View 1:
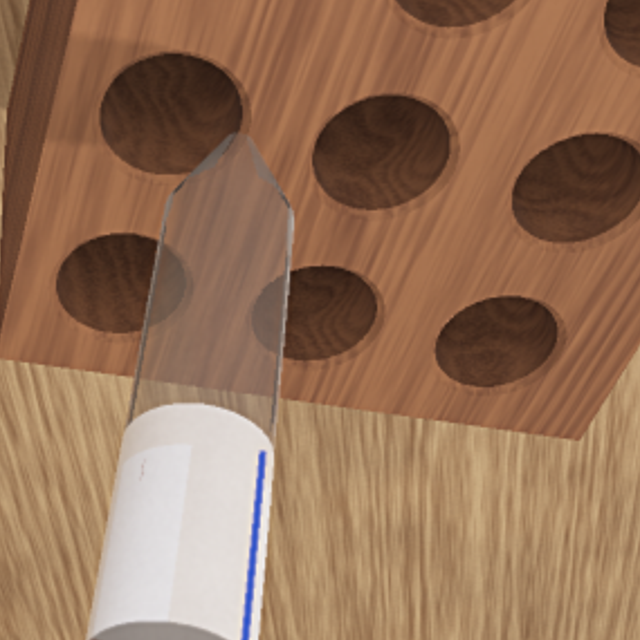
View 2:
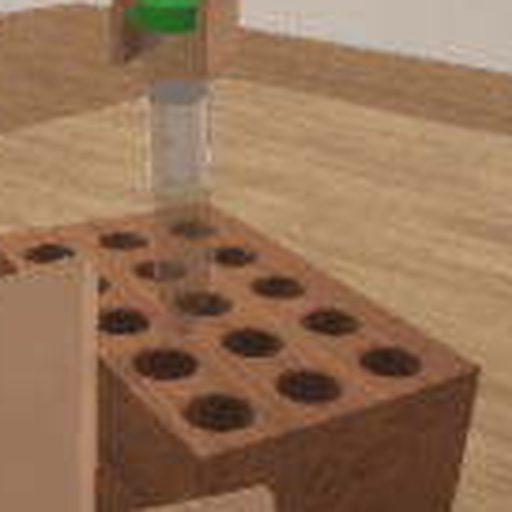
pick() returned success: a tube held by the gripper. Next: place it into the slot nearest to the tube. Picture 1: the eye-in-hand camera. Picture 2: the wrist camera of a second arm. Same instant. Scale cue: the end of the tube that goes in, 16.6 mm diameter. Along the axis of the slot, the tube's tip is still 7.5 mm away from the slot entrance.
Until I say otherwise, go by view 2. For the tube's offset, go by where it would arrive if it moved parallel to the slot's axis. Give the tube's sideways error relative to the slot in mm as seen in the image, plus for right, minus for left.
+5.7 mm
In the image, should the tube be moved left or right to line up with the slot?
Left
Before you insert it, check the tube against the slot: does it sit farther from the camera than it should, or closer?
Farther
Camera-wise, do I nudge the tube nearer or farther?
nearer
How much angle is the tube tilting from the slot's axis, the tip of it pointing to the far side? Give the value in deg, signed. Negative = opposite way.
11
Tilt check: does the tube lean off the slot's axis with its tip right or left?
Right
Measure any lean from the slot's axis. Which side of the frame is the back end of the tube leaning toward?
Left
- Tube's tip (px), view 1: [238, 144]
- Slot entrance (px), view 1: [171, 120]
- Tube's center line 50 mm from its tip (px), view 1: [200, 433]
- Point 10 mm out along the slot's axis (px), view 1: [176, 162]
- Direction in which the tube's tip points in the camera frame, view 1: [0.12, -0.73, 0.67]
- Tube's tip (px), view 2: [185, 330]
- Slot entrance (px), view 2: [165, 361]
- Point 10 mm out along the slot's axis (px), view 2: [166, 332]
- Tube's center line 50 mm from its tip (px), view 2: [180, 188]
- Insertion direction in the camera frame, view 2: [-0.01, 0.96, 0.27]
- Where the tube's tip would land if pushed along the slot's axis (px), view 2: [184, 352]
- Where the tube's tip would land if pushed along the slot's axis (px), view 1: [233, 114]
